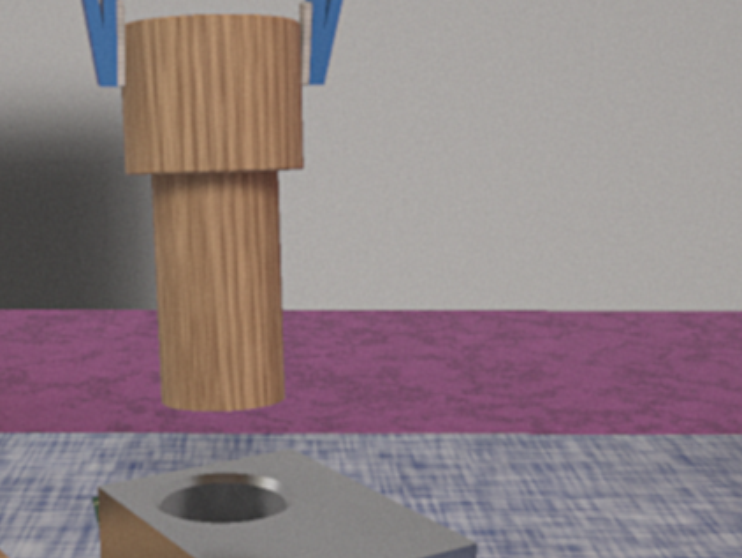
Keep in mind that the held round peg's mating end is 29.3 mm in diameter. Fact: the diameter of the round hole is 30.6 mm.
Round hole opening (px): x=223, y=496
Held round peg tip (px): x=223, y=399
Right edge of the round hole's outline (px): x=286, y=495
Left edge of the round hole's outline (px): x=160, y=497
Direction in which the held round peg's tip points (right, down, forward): [0.03, 0.98, 0.18]
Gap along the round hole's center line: 25.0 mm
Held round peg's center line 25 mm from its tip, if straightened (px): x=222, y=295
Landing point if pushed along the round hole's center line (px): x=224, y=498
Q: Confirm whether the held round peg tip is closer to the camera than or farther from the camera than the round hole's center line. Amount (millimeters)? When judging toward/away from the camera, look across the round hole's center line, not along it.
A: 1.0 mm closer
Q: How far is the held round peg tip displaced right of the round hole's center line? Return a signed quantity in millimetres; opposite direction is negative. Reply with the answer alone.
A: 0.2
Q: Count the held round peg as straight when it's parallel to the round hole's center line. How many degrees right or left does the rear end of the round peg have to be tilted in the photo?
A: 2° right.
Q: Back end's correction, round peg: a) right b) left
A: a
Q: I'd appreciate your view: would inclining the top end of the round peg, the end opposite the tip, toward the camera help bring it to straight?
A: Yes
